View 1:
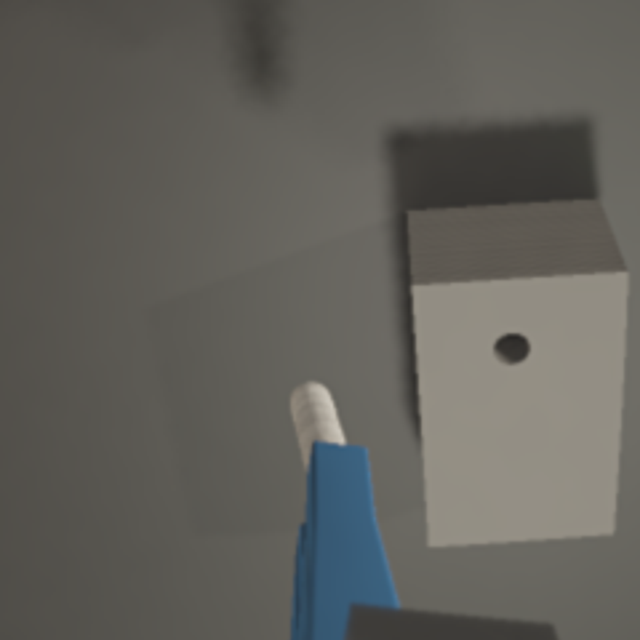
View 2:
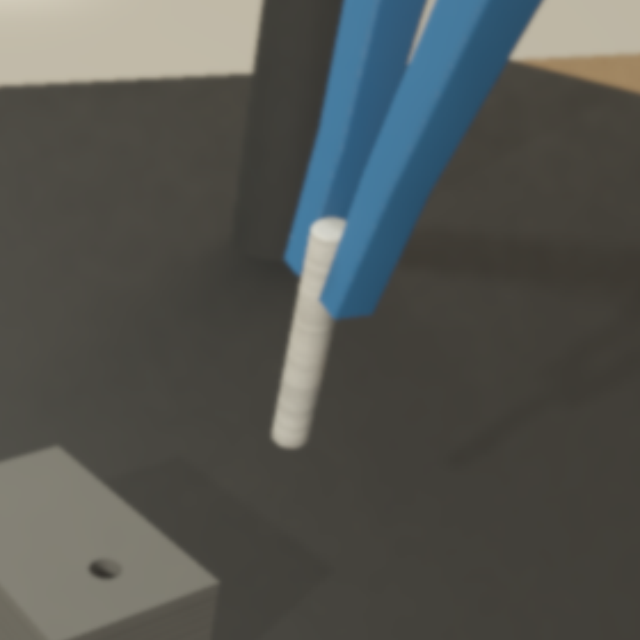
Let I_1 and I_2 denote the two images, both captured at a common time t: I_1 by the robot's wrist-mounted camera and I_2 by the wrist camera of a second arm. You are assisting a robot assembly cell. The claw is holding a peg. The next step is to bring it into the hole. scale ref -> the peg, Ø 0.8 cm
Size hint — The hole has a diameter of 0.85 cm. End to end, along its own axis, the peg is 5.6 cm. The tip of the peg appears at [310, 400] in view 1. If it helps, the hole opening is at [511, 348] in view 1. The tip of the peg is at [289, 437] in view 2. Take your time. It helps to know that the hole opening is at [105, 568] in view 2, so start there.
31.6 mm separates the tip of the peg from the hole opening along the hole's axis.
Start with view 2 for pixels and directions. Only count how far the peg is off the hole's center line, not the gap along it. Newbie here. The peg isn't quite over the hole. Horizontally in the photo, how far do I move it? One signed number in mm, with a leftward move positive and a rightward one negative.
+40 mm
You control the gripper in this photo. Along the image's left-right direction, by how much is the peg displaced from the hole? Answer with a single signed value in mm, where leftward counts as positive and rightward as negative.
-40 mm
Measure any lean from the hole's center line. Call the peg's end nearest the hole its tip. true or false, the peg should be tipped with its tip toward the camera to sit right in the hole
true
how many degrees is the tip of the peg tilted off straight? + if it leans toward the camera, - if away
-15°
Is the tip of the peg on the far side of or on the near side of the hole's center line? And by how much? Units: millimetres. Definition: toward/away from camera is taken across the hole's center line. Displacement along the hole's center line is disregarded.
20 mm to the far side
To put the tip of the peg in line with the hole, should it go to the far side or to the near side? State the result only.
Near side
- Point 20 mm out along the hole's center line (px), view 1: [521, 400]
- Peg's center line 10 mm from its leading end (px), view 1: [316, 421]
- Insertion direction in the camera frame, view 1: [0.04, -0.54, 0.84]
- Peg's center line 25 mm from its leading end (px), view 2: [307, 354]
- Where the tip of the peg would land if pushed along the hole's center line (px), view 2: [269, 544]
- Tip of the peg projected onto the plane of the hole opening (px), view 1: [316, 317]
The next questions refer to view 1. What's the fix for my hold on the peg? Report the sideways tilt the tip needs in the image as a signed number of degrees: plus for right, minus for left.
10°
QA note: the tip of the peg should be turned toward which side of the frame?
Right
